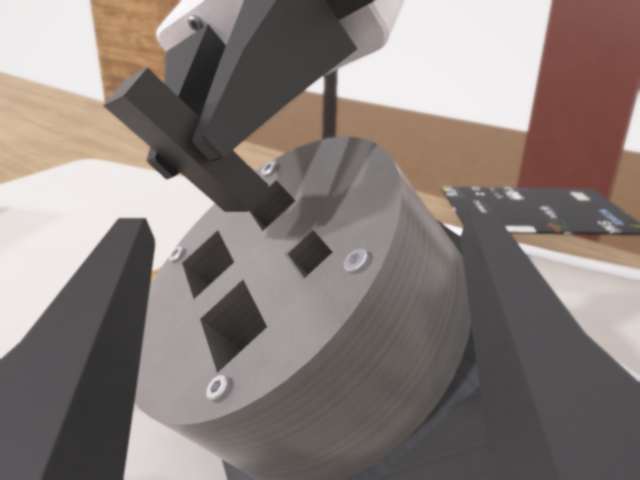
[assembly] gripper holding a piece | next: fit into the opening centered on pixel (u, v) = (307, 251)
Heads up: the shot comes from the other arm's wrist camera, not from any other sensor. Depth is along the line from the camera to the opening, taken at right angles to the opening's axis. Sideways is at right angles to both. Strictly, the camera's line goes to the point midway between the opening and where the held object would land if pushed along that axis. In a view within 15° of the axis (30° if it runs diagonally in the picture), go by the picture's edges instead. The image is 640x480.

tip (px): (246, 198)
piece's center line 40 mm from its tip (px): (133, 95)
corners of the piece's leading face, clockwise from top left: (241, 187), (269, 184), (251, 211), (224, 212)
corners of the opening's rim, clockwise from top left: (285, 252), (312, 228), (332, 251), (303, 277)
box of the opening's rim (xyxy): [285, 228, 332, 277]
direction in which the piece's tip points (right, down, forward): [0.61, 0.59, 0.53]
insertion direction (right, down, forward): [0.57, 0.62, 0.54]
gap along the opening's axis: 18 mm
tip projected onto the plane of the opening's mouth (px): (284, 237)
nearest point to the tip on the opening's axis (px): (268, 211)

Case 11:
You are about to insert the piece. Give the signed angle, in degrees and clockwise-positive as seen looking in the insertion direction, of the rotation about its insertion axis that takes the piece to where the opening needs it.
+27°

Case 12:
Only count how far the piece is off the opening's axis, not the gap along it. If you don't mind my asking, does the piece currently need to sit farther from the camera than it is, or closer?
closer

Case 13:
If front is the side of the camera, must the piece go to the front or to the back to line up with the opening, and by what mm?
To the front, 15 mm.

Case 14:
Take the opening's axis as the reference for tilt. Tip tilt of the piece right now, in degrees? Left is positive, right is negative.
-2°

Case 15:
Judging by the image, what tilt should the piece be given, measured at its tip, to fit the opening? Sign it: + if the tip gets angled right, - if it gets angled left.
-2°

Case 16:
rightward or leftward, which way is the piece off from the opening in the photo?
leftward

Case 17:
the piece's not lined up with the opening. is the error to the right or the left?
to the left

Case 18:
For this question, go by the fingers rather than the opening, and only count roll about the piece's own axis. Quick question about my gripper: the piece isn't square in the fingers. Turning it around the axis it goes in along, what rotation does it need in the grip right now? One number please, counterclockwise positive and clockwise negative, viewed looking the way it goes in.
15°
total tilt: 3°
